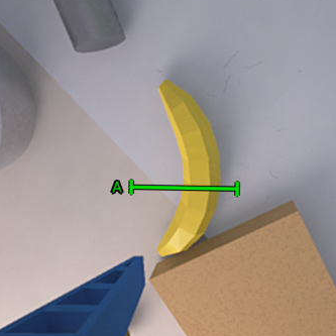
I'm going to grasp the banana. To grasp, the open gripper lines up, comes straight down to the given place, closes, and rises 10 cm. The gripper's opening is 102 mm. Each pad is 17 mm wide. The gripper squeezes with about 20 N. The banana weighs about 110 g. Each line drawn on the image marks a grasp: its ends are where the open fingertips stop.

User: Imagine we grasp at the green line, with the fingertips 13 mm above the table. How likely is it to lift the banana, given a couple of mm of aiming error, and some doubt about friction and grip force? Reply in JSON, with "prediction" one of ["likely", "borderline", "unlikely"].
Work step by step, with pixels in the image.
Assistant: Open fingertips: [131, 187] and [237, 188]
Way in: clear.
The fingers overlap it by 18 mm from their tips.
Width at the pads: 38 mm
Once gripped, the pads press on it about 5° from head-on.
Weight: about 110 g
Center of mass: [192, 179], 14 mm horizontally from the middle of where it's gripped
The pads can hold that.
Answer: {"prediction": "likely"}
